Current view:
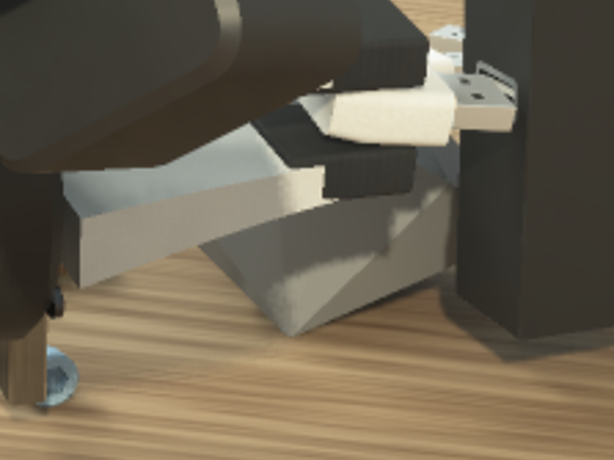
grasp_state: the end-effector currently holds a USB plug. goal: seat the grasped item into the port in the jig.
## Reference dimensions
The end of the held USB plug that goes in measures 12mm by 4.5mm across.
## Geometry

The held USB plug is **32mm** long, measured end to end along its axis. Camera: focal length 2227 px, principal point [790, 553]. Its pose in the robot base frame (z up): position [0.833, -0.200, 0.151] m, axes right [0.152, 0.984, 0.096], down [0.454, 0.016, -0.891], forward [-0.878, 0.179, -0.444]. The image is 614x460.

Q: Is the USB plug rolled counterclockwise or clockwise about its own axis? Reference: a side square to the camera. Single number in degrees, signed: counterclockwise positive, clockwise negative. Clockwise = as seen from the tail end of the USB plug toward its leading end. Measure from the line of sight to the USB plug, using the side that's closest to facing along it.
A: -25

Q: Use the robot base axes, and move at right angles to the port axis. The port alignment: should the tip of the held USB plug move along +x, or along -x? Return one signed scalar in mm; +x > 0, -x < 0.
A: -5.3

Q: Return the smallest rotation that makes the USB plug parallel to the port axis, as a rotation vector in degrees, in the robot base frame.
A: [6, 3, 2]

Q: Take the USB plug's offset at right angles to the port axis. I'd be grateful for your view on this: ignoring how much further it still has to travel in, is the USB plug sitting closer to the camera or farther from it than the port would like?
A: closer

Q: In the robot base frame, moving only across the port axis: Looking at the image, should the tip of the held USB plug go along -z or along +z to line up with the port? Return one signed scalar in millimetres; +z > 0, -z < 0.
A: 0.1

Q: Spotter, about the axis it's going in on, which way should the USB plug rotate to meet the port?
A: Counterclockwise

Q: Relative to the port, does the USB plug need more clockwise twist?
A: No.

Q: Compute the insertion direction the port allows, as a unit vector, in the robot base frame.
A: [-0.43, 0.90, 0.00]

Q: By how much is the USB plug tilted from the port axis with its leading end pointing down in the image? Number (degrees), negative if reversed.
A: 7
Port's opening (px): [496, 92]
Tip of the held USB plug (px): [499, 103]
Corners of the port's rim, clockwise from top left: [479, 67], [514, 87], [513, 117], [478, 97]
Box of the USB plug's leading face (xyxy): [482, 74, 517, 132]
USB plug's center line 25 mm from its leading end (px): [358, 95]
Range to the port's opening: 38.4 cm
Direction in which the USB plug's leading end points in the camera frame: [0.83, -0.06, 0.56]
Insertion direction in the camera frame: [0.82, -0.18, 0.54]
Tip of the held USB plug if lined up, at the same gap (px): [483, 93]
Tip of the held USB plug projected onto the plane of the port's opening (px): [513, 102]
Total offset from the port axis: 5.9 mm
